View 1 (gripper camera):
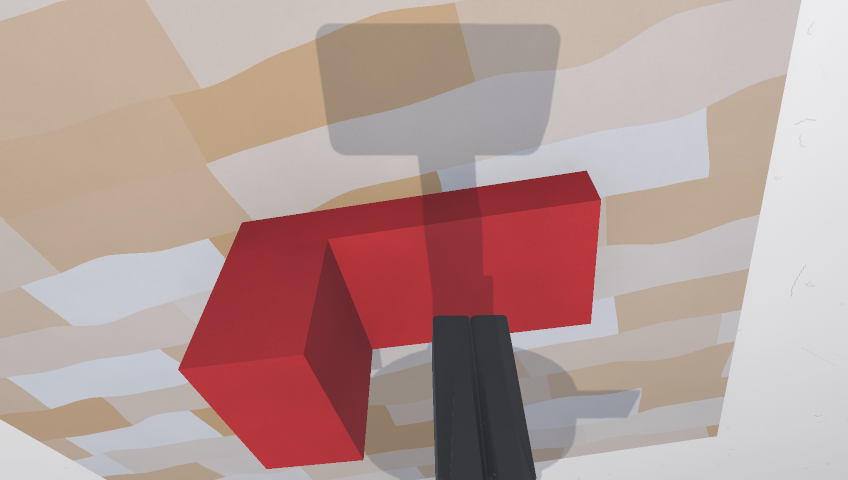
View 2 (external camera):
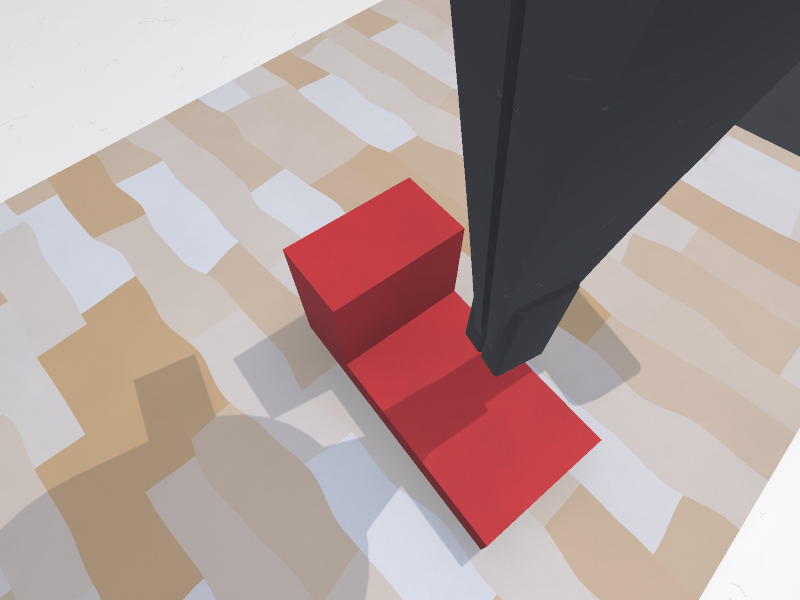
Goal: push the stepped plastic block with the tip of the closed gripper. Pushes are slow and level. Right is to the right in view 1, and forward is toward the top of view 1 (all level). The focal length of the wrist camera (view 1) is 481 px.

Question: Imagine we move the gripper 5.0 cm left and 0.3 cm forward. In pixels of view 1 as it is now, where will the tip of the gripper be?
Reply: (266, 332)

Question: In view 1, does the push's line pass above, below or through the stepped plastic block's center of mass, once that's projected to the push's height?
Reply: Above it

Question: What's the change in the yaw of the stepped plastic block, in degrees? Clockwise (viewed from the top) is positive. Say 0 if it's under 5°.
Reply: -14

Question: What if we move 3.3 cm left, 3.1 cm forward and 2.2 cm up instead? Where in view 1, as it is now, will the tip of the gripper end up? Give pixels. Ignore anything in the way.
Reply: (303, 331)

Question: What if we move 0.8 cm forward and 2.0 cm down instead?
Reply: (463, 260)
